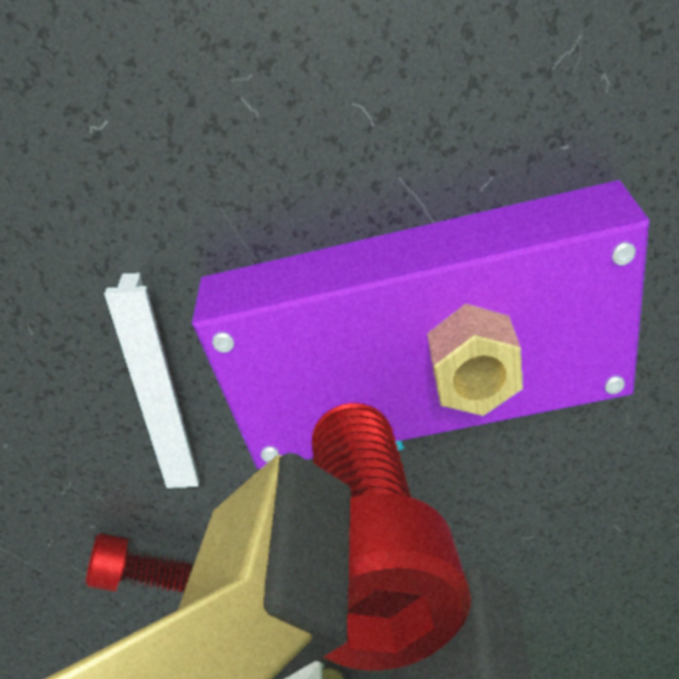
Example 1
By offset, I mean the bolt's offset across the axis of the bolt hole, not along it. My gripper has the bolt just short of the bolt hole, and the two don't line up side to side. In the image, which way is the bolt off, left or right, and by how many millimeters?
Left, 24 mm
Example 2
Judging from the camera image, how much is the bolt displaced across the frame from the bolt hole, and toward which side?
24 mm toward the left
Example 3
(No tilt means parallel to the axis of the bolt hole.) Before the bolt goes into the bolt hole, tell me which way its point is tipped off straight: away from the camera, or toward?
Away
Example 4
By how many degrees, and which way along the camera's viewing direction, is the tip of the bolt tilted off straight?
5° away from the camera
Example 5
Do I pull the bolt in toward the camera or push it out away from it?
Push it out away from the camera, 36 mm.
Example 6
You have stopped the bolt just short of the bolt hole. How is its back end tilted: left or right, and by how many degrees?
Right, 5°
